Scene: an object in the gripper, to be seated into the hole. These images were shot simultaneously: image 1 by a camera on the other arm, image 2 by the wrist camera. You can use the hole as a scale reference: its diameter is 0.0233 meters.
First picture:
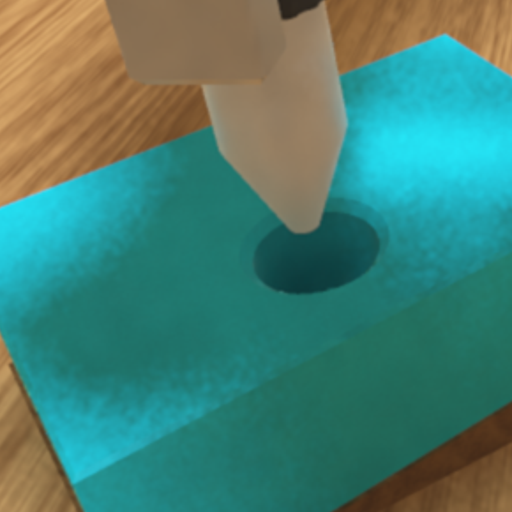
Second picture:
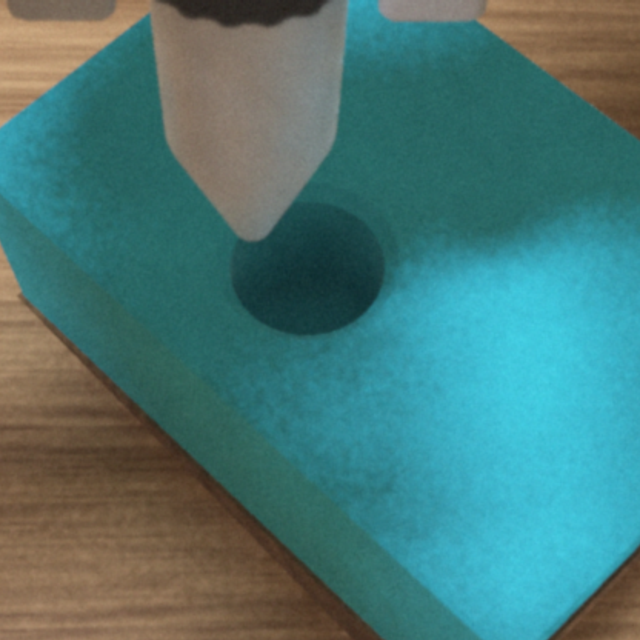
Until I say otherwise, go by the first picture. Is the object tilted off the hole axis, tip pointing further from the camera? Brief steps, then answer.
Tip at [304, 224]
20 mm back along its center line: [281, 124]
If it were straight, that would be at [283, 126]
The difference has a component of 2.6 px further from the camera
At about 3.32 px/mm, that's 2.6 / 3.32 = 0.8 mm
Its back end leans asin(0.8 / 20) = 2° that way, so its tip points nearer to the camera
=> No

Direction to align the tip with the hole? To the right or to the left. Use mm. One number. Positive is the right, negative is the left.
1.1

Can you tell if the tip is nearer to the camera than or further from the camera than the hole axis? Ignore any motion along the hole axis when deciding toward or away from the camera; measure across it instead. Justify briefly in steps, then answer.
The first picture: tip at [304, 224], hole at [315, 242]
The second picture: tip at [252, 225], hole at [307, 259]
Let g be the gap along the axis, d the offset away from the first picture's camera, and s the offset to the right in the first picture
s ≈ -1.1 mm
In the first picture it looks 3.5 mm out along the axis: 0.78 g + 0.62 d = 3.5
In the second picture it looks -7.6 mm across the axis (right is positive): 0.9 d + 0.43 s = -7.6
Solving: g = 10.8 mm, d = -7.9 mm
=> Nearer
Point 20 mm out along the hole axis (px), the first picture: [296, 153]
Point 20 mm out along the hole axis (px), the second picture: [309, 163]
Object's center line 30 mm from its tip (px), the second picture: [249, 40]
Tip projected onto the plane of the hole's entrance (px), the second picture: [255, 272]
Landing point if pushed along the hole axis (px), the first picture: [314, 271]
